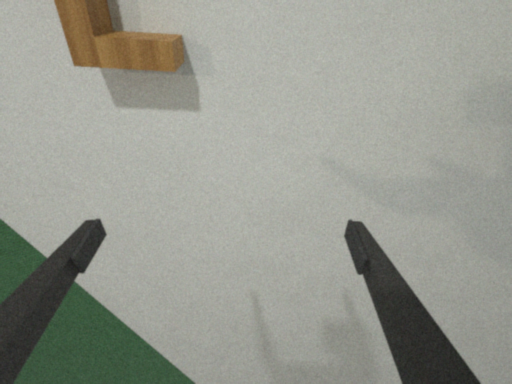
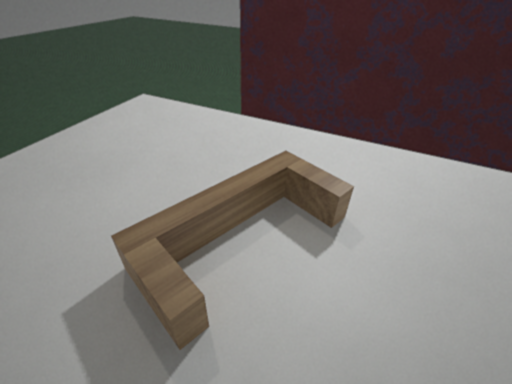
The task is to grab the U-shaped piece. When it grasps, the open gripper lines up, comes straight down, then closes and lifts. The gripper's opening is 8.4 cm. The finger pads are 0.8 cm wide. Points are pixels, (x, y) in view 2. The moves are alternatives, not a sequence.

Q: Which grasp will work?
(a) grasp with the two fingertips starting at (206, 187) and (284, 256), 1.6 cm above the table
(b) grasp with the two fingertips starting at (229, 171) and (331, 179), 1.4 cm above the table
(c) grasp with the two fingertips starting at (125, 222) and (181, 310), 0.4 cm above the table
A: (a)

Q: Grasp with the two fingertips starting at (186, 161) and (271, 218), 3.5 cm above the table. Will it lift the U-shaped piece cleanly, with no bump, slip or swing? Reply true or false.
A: false

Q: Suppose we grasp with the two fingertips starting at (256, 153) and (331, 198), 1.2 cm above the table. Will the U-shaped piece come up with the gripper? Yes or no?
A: No
